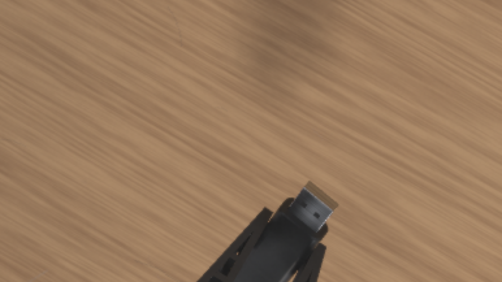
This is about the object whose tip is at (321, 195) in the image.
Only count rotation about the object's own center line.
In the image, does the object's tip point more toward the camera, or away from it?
toward

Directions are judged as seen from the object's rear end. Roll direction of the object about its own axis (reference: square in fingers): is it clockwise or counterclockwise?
counterclockwise

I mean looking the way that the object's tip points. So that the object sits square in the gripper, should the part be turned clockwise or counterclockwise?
clockwise

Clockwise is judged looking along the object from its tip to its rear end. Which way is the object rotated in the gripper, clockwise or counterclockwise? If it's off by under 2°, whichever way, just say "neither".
clockwise
